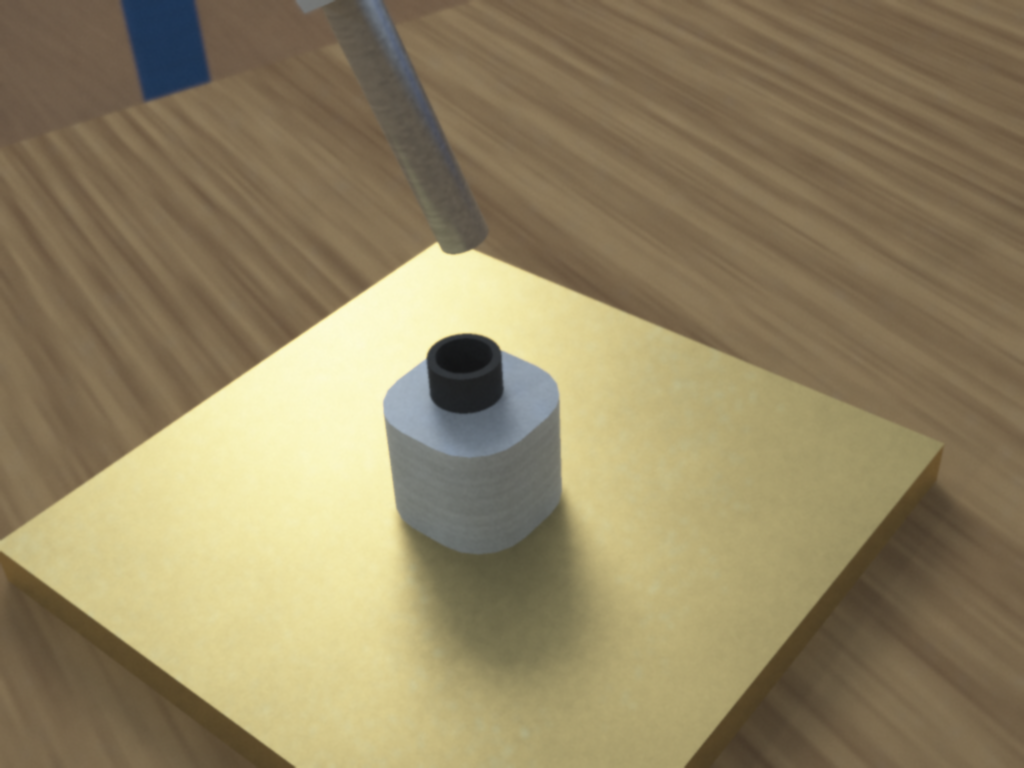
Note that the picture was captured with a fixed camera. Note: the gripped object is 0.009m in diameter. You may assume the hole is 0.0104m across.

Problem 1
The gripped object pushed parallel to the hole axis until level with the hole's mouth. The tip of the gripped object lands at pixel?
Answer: [472, 338]
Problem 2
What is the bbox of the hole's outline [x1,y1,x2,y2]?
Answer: [434, 338, 492, 373]
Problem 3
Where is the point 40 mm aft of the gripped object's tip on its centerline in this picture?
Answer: [367, 36]
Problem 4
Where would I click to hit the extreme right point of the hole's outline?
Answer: [492, 353]
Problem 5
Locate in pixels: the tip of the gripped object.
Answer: [464, 237]
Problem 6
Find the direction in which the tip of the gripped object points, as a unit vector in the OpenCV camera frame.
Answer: [0.35, 0.71, 0.61]
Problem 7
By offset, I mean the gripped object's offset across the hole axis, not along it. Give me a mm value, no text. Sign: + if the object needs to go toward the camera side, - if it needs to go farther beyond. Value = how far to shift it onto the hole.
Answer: 4.9
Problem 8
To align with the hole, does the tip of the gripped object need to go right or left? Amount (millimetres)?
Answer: left, 1.7 mm
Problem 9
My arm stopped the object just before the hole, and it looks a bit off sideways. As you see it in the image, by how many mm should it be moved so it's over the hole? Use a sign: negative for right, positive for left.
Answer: +1.7 mm
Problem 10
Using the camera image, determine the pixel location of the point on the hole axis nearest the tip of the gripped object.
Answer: [455, 254]
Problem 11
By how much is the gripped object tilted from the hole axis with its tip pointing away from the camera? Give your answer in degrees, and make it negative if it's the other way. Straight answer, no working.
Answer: 1
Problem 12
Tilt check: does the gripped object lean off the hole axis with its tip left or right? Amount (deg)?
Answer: right, 18 degrees
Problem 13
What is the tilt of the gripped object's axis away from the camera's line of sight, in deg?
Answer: 59 degrees
